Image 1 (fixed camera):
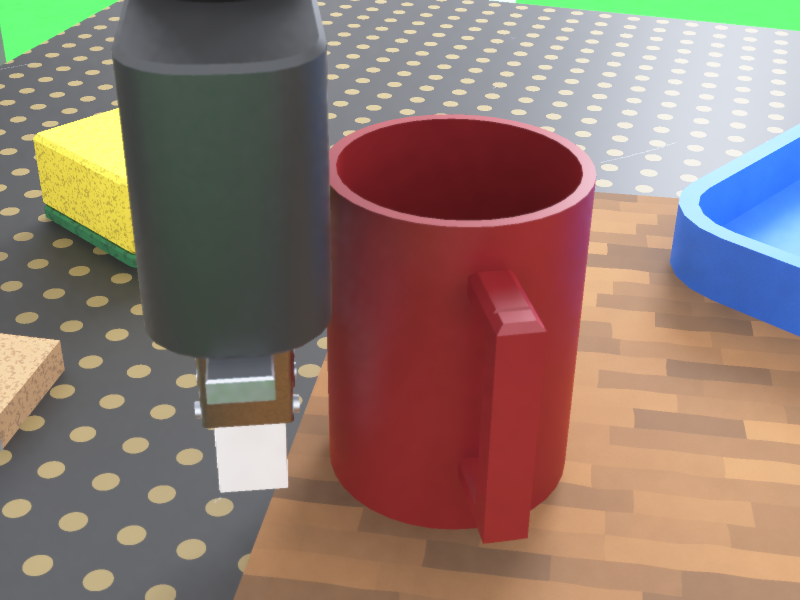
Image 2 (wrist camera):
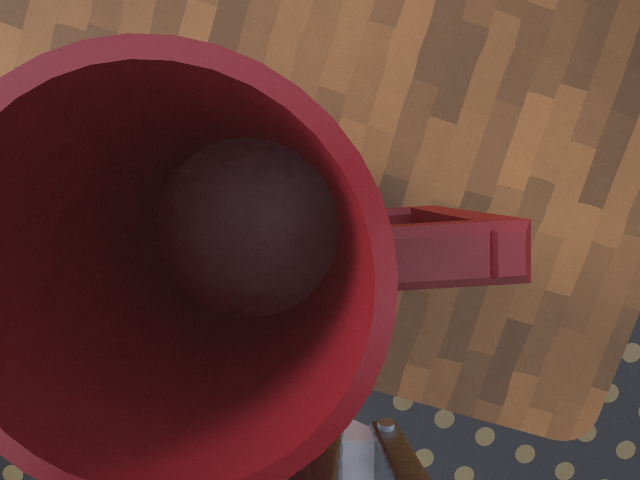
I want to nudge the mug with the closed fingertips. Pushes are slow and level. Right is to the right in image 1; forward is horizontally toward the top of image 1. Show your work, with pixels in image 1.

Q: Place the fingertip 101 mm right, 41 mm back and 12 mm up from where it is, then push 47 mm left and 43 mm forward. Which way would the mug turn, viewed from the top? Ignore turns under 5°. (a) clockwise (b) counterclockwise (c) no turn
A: Center of mass: [456, 346]
Path: [637, 544] to [444, 436]
Looking along the push, its line passes 20 mm left of the center of mass.
Pushing on the left turns it clockwise.
Answer: a
